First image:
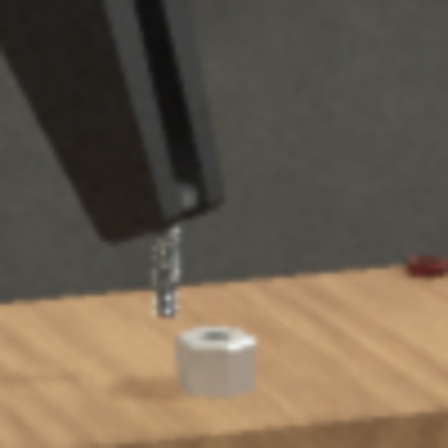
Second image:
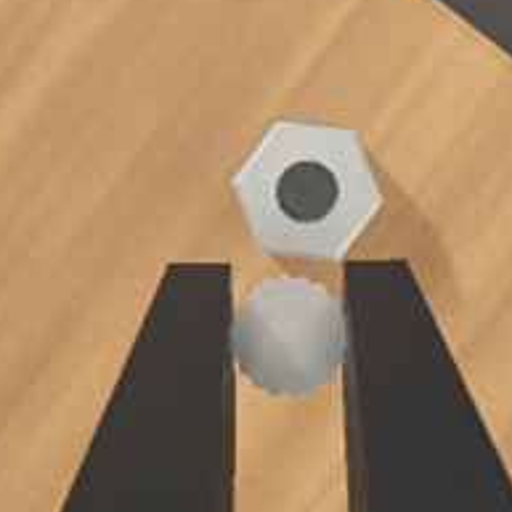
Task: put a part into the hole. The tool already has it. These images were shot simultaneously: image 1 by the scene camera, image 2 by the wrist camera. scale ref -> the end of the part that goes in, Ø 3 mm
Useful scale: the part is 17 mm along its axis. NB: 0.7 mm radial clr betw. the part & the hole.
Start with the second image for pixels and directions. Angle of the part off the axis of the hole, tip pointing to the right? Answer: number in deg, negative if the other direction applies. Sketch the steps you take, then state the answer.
Tip at (288, 319)
10 mm back along its center line: (288, 329)
If it were straight, that would be at (288, 337)
The difference has a component of 0.0 px to the right
At about 15.76 px/mm, that's 0.0 / 15.76 = 0.0 mm
Its rear end leans asin(0.0 / 10) = 0° that way
Answer: 0
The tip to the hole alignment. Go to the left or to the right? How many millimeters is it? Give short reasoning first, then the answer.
Tip at (288, 319), hole at (307, 192)
Gap along the axis ≈ 1.2 mm
Pushed straight in, it lands at (288, 317)
Its miss has a component of 19.0 px to the left
Scale that way ≈ 14.44 px/mm
Offset = 19.0 / 14.44 = 1.3 mm
Answer: 1.3 mm right
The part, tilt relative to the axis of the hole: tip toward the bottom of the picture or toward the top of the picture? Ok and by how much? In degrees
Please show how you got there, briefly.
Tip at (288, 319)
10 mm back along its center line: (288, 329)
If it were straight, that would be at (288, 337)
The difference has a component of 8.3 px toward the top of the picture
At about 15.67 px/mm, that's 8.3 / 15.67 = 0.5 mm
Its rear end leans asin(0.5 / 10) = 3° that way, so its tip points toward the bottom of the picture
Answer: 3° down
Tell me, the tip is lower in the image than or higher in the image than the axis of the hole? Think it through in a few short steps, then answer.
Tip at (288, 319), hole at (307, 192)
Gap along the axis ≈ 1.2 mm
Pushed straight in, it lands at (288, 317)
Its miss has a component of 125.4 px toward the bottom of the picture
Scale that way ≈ 14.47 px/mm
Offset = 125.4 / 14.47 = 8.7 mm
Answer: lower
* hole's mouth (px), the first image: (214, 336)
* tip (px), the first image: (165, 314)
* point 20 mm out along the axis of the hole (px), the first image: (210, 186)
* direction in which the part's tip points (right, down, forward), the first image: [0.00, 0.99, 0.11]
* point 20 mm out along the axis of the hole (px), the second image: (311, 207)
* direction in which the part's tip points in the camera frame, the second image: [0.00, -0.12, 0.99]
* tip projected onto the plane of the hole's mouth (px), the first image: (165, 323)
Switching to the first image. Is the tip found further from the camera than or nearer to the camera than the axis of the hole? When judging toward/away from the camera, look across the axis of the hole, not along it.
further
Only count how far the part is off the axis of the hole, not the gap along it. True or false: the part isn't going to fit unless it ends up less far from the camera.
True
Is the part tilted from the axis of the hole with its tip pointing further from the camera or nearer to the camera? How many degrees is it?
2° further
